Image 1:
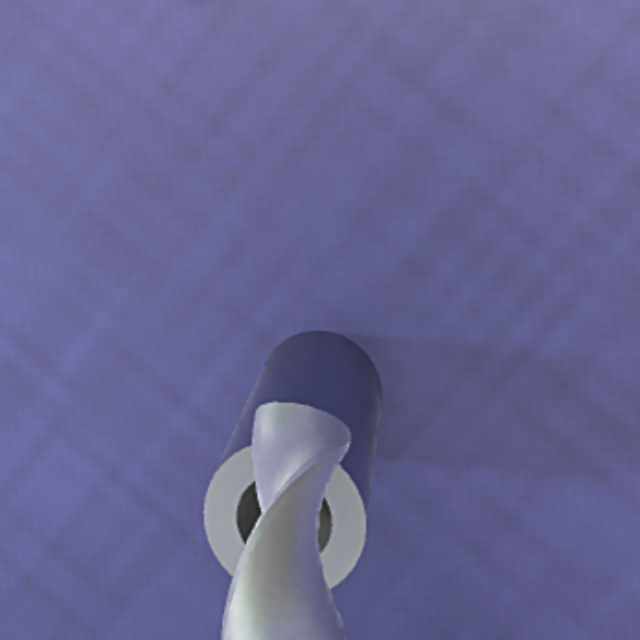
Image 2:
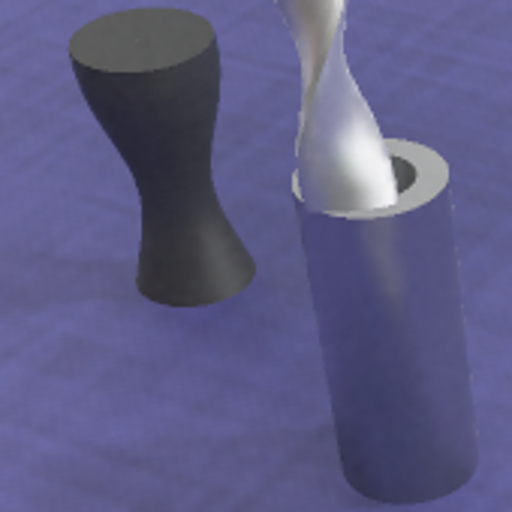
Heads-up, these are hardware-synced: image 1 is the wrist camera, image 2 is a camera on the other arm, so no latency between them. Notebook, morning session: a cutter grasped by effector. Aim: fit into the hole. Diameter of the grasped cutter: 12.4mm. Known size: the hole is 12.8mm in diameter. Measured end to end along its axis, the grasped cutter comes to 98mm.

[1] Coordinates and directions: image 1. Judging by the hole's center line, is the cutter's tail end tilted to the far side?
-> Yes
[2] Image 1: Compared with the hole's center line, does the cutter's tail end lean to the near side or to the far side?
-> Far side
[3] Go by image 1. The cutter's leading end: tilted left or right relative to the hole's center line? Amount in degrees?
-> 7° left
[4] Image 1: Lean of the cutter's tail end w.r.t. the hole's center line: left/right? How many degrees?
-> 7° right
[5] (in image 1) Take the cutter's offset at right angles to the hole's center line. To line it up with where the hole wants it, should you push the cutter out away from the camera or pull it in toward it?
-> Push out
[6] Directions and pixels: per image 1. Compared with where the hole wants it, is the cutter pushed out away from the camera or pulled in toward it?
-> Pulled in
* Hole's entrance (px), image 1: (283, 520)
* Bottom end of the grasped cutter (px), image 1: (303, 423)
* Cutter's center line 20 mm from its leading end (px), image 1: (292, 539)
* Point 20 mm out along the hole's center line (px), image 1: (261, 601)
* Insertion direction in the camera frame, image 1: [0.17, -0.08, 0.98]
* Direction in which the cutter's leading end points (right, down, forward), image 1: [0.11, -0.35, 0.93]
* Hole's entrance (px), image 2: (370, 176)
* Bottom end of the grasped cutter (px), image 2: (351, 205)
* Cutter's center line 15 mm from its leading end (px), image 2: (327, 86)
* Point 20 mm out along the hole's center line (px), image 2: (350, 35)
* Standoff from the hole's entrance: 4.4 mm
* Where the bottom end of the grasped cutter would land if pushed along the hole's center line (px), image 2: (356, 236)
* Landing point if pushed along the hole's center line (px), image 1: (306, 410)
